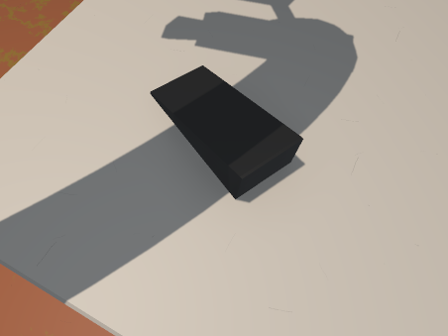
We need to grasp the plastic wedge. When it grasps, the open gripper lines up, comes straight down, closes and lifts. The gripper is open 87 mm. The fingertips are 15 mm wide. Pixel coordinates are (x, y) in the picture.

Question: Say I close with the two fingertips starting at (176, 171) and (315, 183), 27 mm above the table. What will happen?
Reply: It slips out as the fingers close.
